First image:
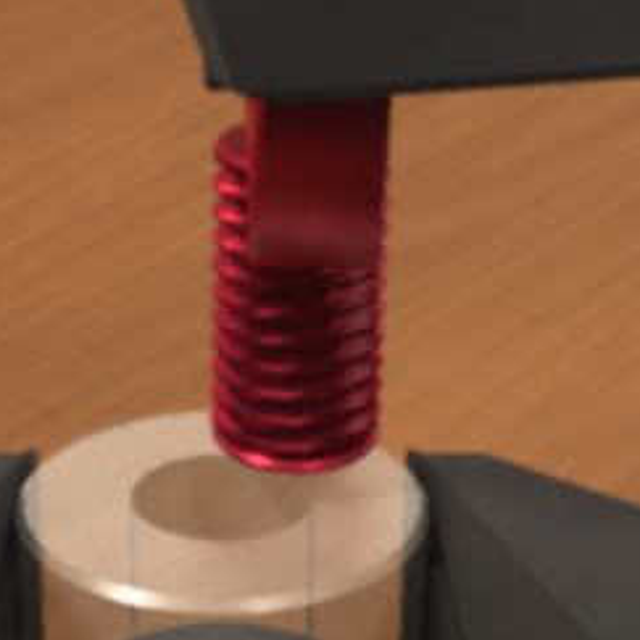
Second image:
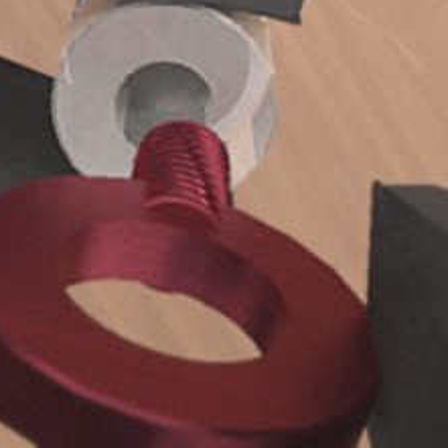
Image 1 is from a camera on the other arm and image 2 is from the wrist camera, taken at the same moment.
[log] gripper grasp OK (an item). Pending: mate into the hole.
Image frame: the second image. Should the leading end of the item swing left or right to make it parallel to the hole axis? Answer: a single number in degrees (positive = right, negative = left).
-2
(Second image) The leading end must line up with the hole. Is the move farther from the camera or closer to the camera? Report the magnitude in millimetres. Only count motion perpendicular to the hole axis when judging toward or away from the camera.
Closer, 3.8 mm
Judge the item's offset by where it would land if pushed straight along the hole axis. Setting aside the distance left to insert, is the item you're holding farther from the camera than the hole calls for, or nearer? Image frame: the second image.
Farther
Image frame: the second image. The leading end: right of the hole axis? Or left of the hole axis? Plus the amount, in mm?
Right, 1.7 mm
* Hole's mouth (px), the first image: (222, 495)
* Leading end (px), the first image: (294, 436)
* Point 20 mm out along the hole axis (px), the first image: (222, 64)
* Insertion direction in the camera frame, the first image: [0.00, 0.95, 0.31]
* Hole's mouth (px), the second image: (164, 109)
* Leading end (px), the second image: (182, 162)
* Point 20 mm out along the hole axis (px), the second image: (156, 223)
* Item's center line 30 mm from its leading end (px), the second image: (157, 372)
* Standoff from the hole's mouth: 1.7 mm
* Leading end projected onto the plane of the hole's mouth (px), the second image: (182, 153)
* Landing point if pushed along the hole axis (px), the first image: (294, 470)
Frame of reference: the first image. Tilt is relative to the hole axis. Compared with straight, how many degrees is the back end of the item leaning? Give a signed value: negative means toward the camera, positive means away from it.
-2°
